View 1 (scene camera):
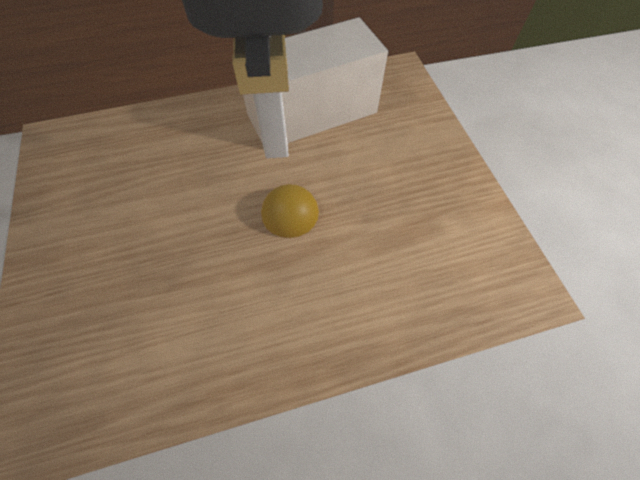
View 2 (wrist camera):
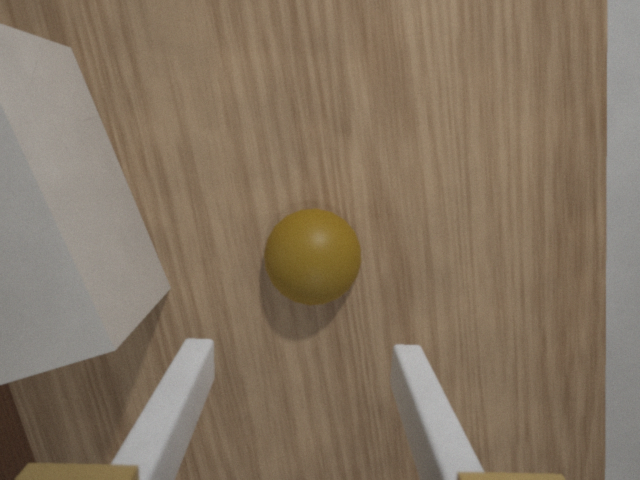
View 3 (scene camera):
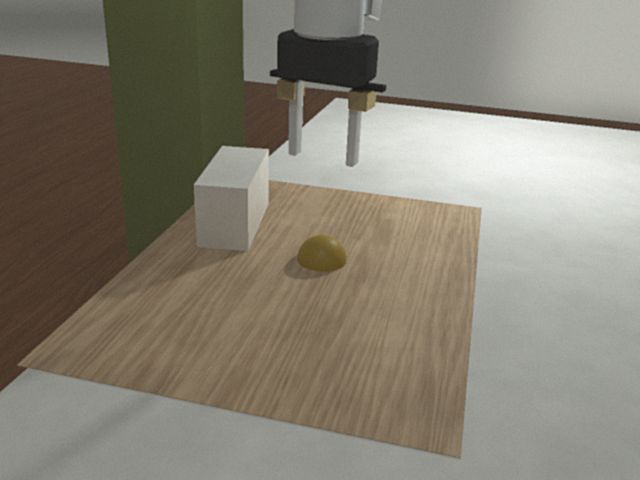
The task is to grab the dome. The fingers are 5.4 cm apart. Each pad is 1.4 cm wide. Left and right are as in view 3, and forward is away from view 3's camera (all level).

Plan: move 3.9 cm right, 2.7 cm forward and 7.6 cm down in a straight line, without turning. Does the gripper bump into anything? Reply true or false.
false
